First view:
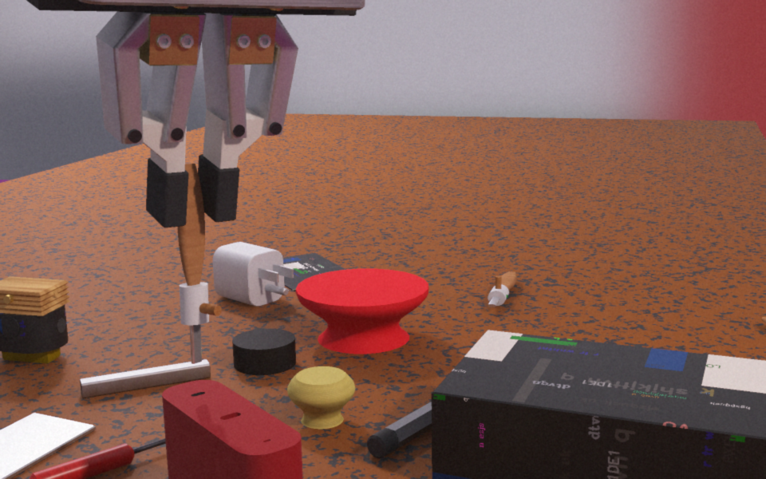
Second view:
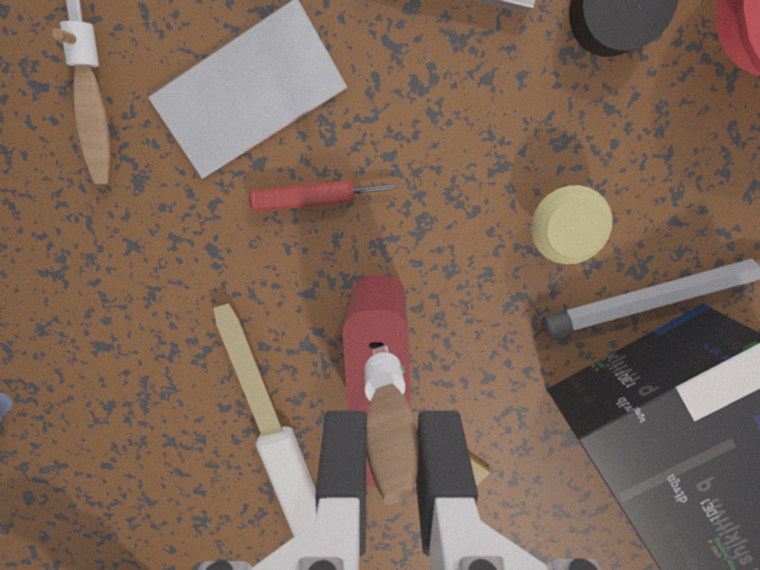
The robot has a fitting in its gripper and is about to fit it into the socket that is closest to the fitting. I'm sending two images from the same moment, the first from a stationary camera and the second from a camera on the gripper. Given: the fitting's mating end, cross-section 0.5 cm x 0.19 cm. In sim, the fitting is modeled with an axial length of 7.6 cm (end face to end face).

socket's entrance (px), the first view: (198, 394)
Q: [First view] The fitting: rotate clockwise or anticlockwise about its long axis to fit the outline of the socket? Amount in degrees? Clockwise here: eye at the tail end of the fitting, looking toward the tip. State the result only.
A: 17° clockwise
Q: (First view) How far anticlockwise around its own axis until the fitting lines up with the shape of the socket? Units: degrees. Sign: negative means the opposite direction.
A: -17
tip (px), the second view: (380, 349)
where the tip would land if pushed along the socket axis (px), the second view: (380, 336)
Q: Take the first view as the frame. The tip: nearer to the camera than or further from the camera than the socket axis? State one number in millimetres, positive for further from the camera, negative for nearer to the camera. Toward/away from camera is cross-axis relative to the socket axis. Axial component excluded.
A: 3.9
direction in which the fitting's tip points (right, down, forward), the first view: [0.01, 0.99, 0.15]
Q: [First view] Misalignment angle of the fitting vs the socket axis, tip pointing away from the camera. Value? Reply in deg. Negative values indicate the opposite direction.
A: -5
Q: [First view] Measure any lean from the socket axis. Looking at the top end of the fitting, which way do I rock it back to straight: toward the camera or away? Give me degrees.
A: Toward the camera, 5°
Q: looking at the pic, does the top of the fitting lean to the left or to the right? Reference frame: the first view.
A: right
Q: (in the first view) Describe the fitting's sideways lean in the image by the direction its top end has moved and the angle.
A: Right, 2°
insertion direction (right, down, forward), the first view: [0.02, 0.97, 0.24]
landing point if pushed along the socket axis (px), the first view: (198, 390)
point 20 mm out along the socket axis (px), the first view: (194, 344)
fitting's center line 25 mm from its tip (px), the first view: (194, 298)
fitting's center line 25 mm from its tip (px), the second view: (384, 380)
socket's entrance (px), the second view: (376, 345)
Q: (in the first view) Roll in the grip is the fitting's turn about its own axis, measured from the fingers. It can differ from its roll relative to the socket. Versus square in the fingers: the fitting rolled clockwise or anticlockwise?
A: anticlockwise
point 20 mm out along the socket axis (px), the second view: (374, 370)
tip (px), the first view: (196, 362)
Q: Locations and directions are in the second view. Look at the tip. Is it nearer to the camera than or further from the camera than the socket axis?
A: nearer
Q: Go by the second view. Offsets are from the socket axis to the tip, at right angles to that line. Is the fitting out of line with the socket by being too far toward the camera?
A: Yes
